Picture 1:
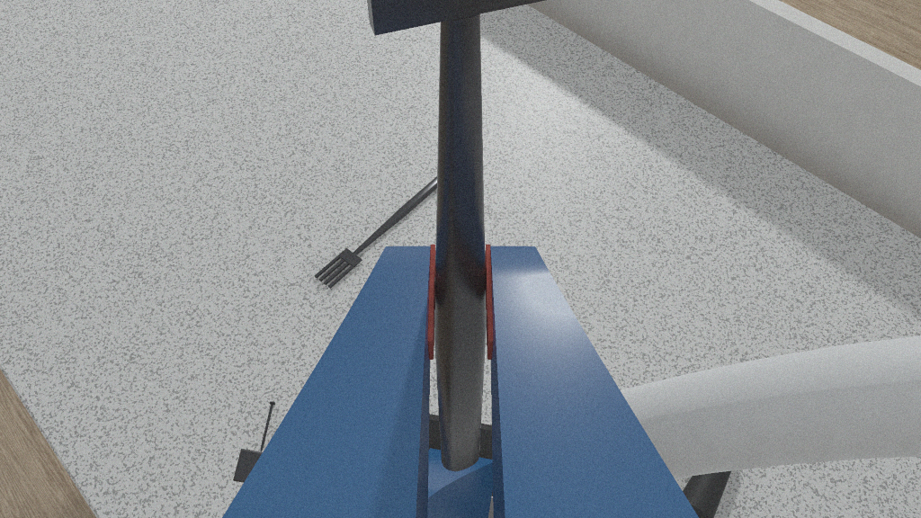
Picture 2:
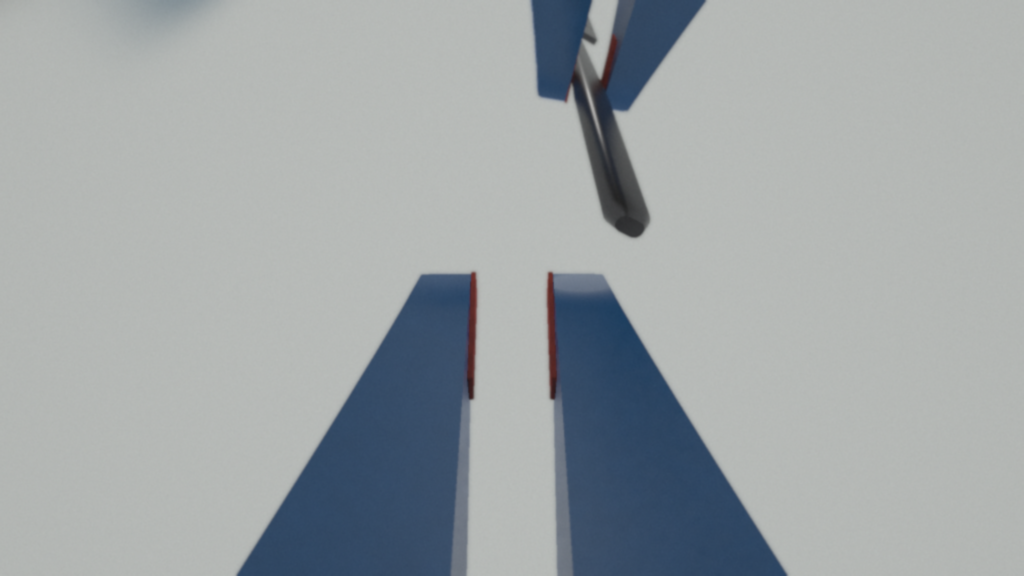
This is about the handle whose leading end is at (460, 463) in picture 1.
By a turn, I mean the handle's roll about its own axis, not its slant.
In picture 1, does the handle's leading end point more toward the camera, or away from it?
away
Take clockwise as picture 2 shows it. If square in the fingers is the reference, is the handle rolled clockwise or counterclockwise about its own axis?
clockwise
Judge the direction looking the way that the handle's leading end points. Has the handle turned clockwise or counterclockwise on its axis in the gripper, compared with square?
counterclockwise
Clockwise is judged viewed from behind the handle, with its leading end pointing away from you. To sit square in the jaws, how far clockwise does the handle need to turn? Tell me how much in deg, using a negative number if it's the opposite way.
19
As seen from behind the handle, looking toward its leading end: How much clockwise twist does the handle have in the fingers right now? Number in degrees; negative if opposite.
-19
